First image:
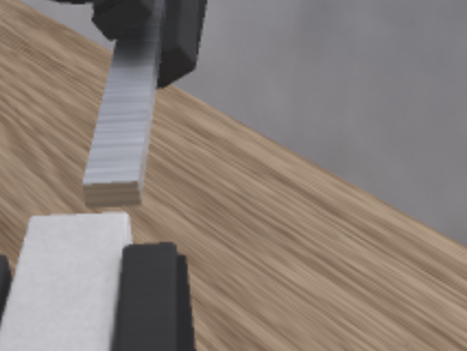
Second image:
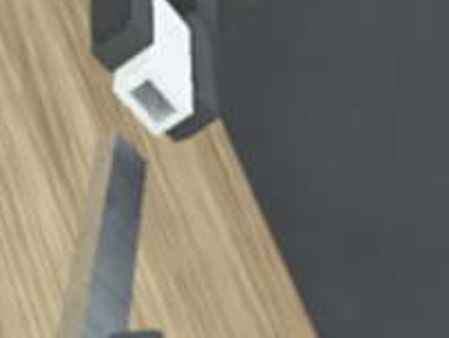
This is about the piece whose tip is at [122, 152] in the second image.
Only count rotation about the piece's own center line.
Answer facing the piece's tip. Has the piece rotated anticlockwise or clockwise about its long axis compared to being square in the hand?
Clockwise

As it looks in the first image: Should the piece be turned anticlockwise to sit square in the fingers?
Yes

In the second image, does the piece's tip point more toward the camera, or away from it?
Away

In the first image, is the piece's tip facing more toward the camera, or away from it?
Toward
